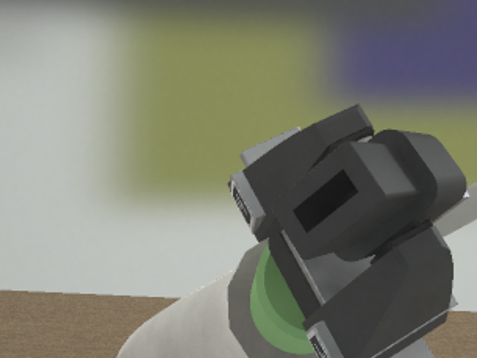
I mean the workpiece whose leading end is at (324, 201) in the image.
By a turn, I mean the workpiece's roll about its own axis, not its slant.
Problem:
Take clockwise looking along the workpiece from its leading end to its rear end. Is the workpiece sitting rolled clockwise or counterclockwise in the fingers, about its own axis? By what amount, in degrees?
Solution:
counterclockwise, 3 degrees

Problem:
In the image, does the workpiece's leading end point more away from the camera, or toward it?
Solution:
toward
